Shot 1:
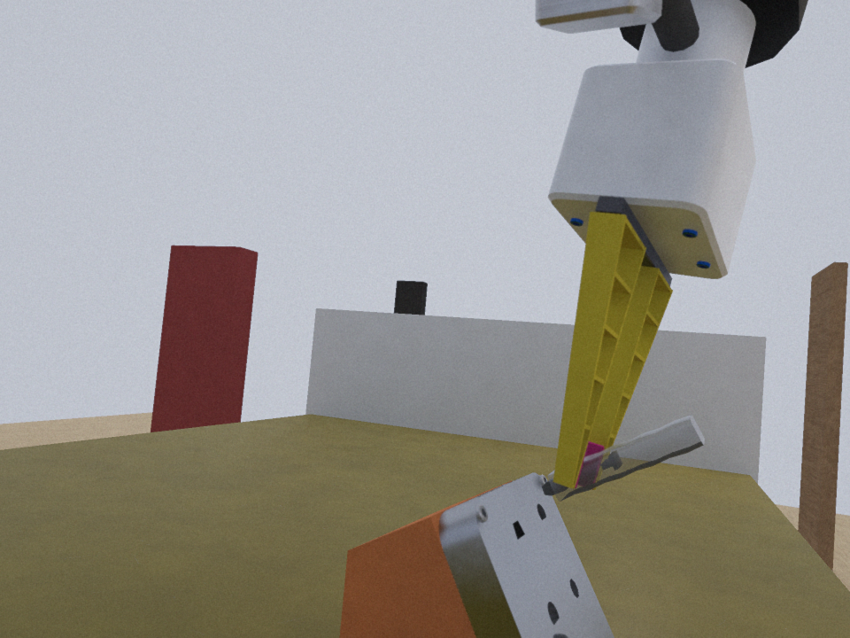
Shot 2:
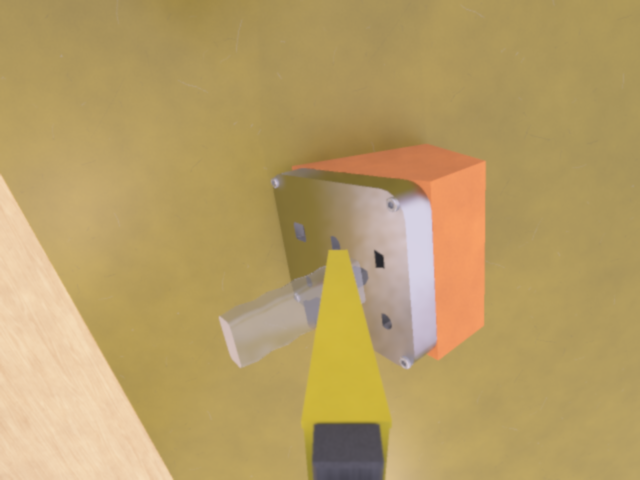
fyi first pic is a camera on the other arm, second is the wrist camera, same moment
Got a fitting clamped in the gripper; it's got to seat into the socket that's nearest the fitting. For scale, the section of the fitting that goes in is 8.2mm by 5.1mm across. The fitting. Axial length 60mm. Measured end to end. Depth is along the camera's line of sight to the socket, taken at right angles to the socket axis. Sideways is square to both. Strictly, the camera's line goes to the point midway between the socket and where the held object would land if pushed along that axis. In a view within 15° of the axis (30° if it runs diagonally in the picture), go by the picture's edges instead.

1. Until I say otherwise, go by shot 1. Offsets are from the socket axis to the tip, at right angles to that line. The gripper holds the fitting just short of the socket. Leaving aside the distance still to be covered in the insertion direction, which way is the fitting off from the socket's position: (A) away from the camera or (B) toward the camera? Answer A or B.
B

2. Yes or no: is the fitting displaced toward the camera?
Yes

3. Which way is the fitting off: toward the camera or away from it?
Toward the camera, 4.3 mm.

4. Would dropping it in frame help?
Yes

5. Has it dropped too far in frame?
No

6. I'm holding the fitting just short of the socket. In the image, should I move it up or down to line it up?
down
